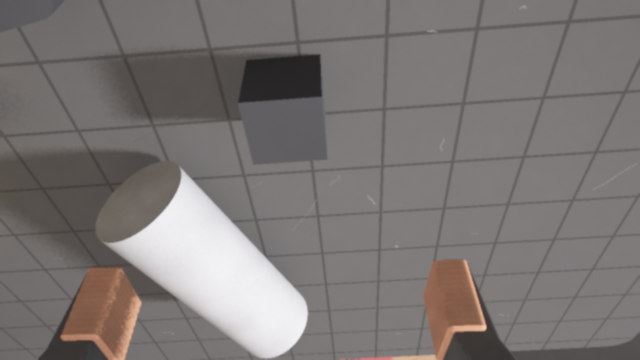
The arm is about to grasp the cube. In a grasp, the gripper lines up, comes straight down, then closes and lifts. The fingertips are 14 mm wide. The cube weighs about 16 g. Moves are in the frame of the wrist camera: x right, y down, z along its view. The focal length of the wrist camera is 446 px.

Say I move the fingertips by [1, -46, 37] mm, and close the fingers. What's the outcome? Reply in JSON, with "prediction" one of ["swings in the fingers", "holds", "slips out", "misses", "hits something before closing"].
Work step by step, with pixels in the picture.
Open fingertips: [181, 123] and [402, 119]
Their height above the table: 20 mm
Way in: clear.
The fingers overlap it by 6 mm from their tips.
Width at the pads: 26 mm
Once gripped, the pads press on it head-on.
Weight: about 16 g
Center of mass: [286, 109], 0 mm horizontally from the middle of where it's gripped
The pads can hold that.
Answer: {"prediction": "holds"}
